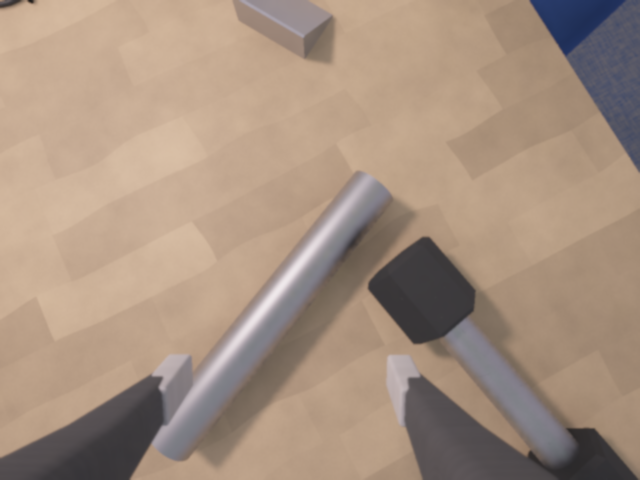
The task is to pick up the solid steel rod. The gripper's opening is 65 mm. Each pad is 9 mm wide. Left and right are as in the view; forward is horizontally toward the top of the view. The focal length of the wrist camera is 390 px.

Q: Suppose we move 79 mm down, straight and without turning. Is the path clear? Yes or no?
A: Yes
